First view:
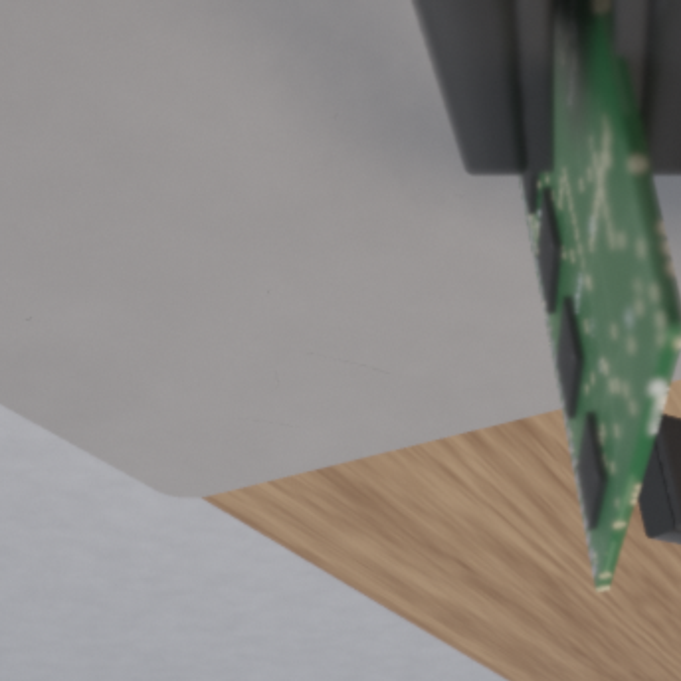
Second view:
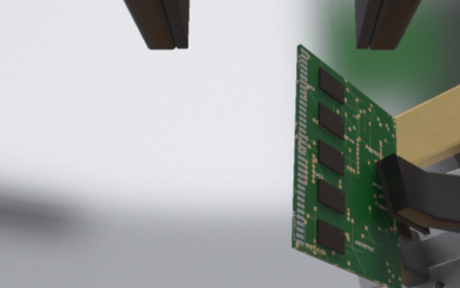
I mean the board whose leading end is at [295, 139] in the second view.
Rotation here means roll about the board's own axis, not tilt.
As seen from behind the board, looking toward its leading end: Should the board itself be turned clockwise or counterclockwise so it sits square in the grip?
clockwise
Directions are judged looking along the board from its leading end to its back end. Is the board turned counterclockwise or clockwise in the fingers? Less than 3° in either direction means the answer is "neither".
clockwise
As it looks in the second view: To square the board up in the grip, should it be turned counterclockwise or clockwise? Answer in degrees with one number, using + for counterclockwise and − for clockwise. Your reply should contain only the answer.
10
